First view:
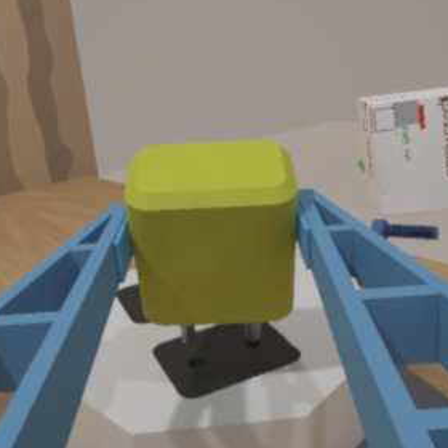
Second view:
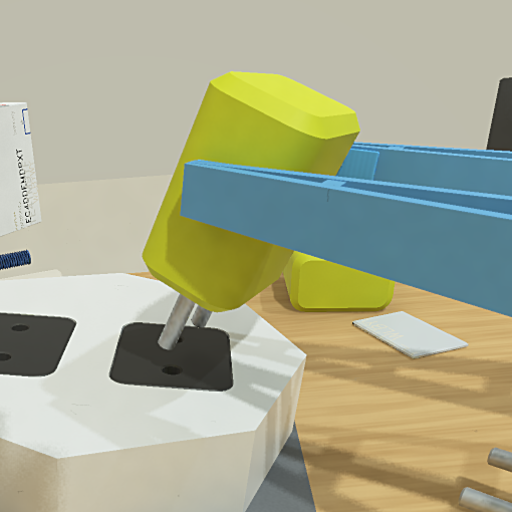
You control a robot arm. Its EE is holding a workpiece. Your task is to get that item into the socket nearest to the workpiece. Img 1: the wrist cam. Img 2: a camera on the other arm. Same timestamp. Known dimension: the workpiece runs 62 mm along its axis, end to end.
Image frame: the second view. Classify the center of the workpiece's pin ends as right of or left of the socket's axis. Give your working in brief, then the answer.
Tip at (182, 334), socket at (173, 353)
Gap along the axis ≈ 6.4 mm
Pushed straight in, it lands at (180, 356)
Its miss has a component of 7.4 px right
Scale that way ≈ 3.75 px/mm
Offset = 7.4 / 3.75 = 2.0 mm
So: right

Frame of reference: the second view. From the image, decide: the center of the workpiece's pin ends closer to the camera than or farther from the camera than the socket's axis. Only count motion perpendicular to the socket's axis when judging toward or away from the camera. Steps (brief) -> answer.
The second view: tip at (182, 334), socket at (173, 353)
The first view: tip at (221, 337), socket at (224, 352)
Let g be the gap along the axis, d the offset away from the second view's camera, and s the offset to the right in the second view
s ≈ 2.0 mm
In the second view it looks 5.1 mm out along the axis: 0.9 g + 0.44 d = 5.1
In the first view it looks -0.7 mm across the axis (right is positive): 0.92 d + 0.38 s = -0.7
Solving: g = 6.4 mm, d = -1.6 mm
So: closer

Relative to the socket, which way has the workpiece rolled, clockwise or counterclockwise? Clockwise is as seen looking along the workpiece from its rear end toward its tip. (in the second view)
clockwise

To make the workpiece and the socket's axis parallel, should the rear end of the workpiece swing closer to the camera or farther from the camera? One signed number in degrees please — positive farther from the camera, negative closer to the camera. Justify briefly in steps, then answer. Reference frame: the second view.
If it were straight, the workpiece would be seen about 66° from end-on
It's seen about 61° from end-on
Its rear end leans 66 - 61 = 5° closer to the camera, so its tip points farther from the camera
So: +5

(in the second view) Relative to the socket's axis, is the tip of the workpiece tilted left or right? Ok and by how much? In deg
18° left

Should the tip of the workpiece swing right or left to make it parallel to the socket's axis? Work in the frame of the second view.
right

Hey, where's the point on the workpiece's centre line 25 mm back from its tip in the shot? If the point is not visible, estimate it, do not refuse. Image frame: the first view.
(217, 276)

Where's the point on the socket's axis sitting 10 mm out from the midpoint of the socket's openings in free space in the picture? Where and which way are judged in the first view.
(221, 322)

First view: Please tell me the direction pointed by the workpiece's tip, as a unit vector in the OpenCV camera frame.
[0.05, 0.85, 0.53]

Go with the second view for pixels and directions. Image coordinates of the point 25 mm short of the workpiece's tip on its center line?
(222, 251)

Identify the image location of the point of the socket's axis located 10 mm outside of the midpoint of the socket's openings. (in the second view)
(175, 318)

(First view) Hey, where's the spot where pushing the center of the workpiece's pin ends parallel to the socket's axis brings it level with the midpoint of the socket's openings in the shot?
(223, 356)

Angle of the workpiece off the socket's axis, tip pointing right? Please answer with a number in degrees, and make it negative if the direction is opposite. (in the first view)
-1
